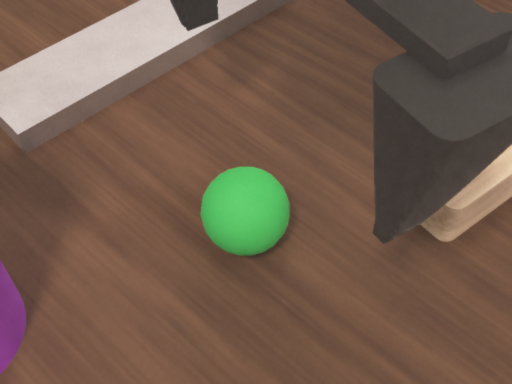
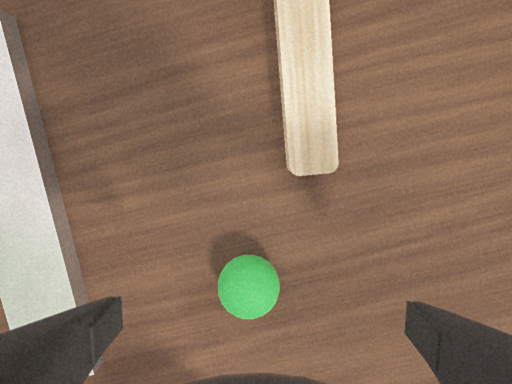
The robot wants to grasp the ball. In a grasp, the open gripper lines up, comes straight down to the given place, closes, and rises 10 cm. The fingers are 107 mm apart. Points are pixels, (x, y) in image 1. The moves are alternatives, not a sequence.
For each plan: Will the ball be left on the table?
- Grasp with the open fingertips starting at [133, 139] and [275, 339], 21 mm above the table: Yes
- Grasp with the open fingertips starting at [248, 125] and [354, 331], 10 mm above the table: Yes
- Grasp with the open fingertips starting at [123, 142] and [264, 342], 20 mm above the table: Yes
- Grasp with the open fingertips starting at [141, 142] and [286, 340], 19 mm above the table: Yes
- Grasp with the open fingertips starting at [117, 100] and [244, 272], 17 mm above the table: Yes
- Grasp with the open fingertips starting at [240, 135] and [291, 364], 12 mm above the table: No
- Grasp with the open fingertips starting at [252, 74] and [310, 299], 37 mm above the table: Yes
